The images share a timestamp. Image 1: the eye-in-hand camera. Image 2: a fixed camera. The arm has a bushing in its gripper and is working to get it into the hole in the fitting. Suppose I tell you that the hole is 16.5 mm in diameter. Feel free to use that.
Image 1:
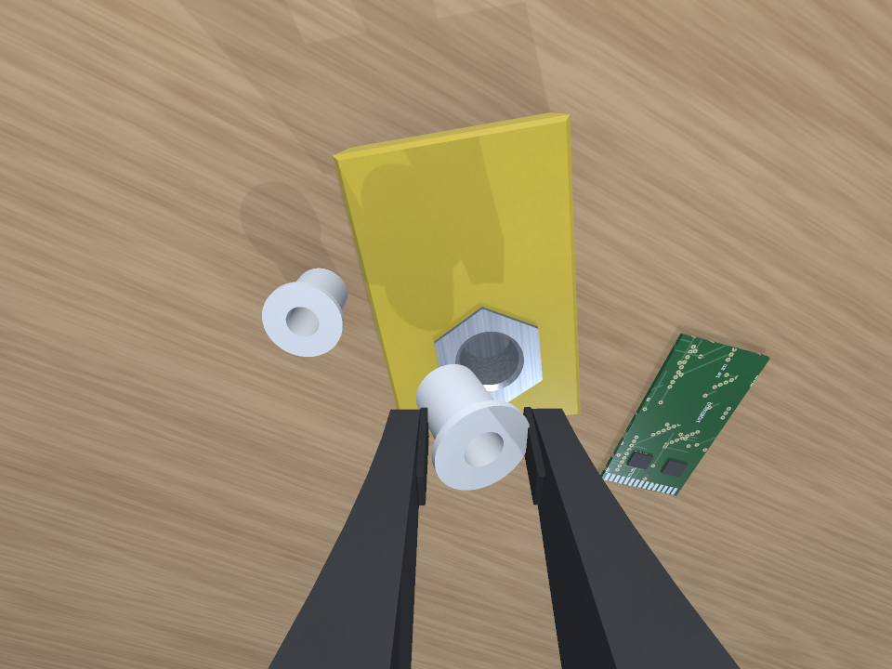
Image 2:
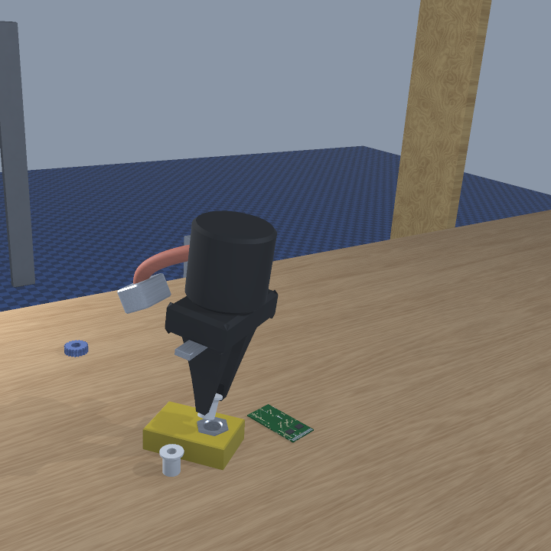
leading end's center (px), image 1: (447, 392)
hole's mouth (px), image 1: (489, 362)
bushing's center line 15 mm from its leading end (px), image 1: (471, 430)
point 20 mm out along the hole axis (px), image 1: (496, 404)
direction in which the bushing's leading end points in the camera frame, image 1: [-0.35, -0.44, 0.83]
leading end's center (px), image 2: (206, 416)
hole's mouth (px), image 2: (212, 425)
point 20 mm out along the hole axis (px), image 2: (213, 407)
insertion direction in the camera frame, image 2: [-0.06, 0.93, 0.35]
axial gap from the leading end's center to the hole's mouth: 15.5 mm
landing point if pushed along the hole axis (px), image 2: (205, 431)
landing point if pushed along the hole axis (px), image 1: (447, 361)

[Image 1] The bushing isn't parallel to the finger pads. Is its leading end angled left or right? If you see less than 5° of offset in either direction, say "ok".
left

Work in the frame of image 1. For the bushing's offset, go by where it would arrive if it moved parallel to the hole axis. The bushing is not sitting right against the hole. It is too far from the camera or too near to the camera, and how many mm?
Too near to the camera, by 1.4 mm.

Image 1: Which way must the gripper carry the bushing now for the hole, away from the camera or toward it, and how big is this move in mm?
Away from the camera, 1.4 mm.

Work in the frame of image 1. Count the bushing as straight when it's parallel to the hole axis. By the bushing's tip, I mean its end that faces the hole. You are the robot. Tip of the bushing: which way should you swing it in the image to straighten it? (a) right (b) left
a

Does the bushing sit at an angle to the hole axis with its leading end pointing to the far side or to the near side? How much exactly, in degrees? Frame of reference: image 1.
3.3° to the near side

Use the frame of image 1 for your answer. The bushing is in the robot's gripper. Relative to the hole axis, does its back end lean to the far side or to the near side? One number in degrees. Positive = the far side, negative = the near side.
3.3

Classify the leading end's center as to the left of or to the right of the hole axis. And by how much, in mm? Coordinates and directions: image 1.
11.6 mm left
